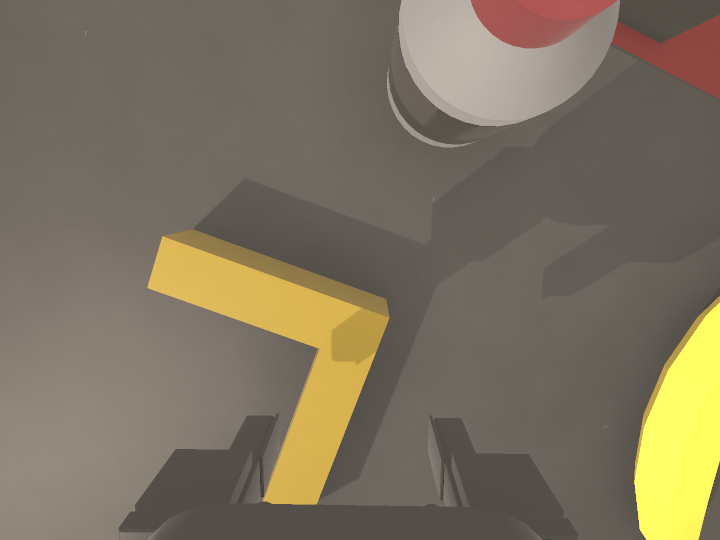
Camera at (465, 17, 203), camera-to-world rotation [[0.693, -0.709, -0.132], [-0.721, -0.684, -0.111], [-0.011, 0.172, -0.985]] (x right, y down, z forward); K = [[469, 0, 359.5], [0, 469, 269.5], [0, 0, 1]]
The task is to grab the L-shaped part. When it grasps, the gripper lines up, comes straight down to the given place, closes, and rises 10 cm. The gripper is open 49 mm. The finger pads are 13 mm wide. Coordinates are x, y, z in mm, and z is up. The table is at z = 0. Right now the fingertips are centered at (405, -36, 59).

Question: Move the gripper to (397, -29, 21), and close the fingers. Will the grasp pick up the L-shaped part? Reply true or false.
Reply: true
